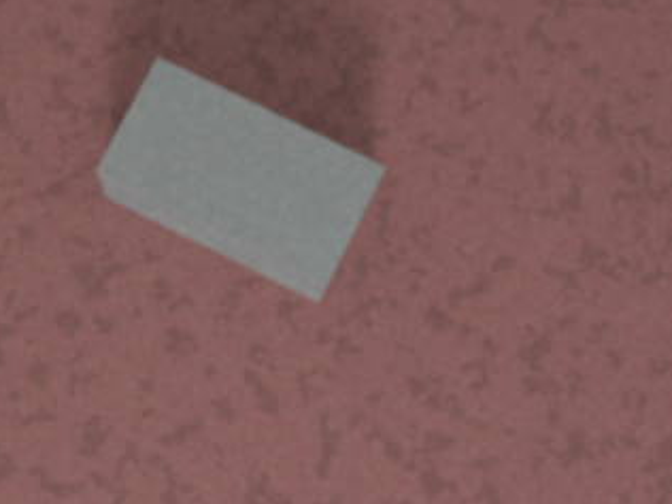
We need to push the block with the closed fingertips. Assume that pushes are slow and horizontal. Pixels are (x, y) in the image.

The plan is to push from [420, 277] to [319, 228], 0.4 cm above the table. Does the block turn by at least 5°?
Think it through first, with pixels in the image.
In the image, it goes mostly left.
The center of mass is at [240, 183]. Projected to the push's height, it's at [239, 191].
The push's line passes through the center of mass.
Pushing left, through the center of mass, slides it with almost no turn.
Answer: No
